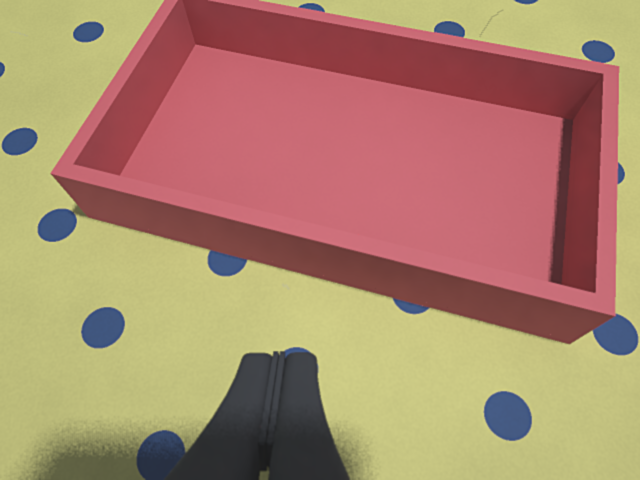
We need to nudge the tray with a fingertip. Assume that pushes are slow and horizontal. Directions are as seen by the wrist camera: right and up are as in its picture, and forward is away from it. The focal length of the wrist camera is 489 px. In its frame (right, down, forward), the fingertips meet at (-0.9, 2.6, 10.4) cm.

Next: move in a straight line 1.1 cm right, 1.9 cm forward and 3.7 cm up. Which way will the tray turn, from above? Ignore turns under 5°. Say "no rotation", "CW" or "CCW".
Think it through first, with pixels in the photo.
The push goes from (279, 362) to (327, 195).
In the photo, it goes mostly up.
The center of mass is at (348, 152). Projected to the push's height, it's at (349, 136).
The push's line passes through the center of mass.
Pushing up, through the center of mass, slides it with almost no turn.
Answer: no rotation
